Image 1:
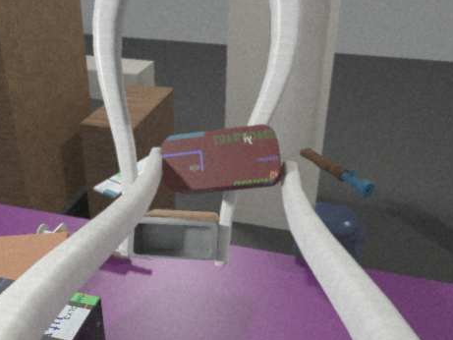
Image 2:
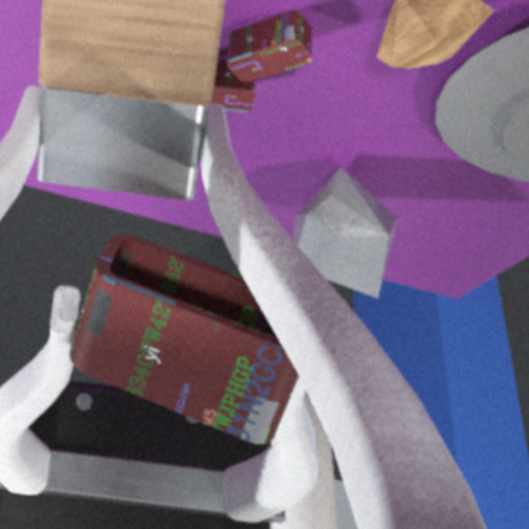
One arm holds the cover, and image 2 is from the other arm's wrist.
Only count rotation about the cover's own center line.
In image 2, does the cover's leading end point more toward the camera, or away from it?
Toward
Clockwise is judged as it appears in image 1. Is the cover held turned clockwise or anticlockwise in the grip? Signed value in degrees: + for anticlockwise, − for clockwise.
11
